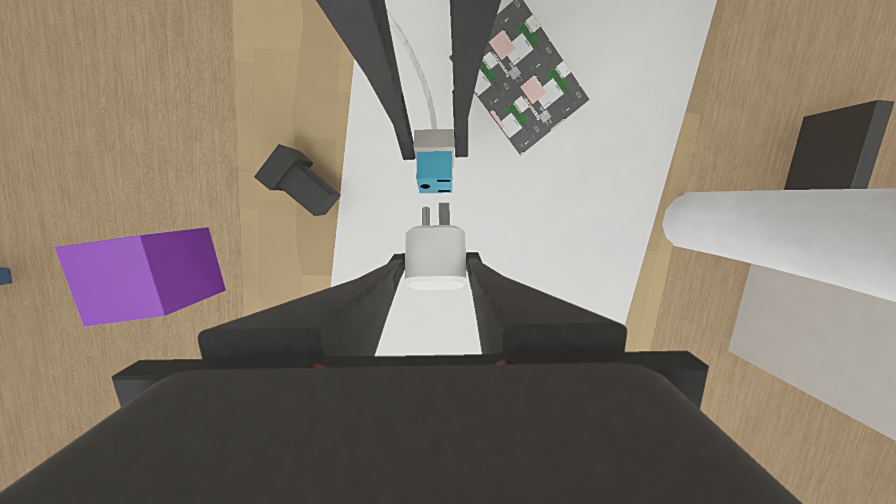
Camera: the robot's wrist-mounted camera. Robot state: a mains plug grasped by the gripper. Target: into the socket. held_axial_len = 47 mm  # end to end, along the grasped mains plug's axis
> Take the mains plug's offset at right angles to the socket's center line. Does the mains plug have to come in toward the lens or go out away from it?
in

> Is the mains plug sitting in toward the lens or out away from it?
out
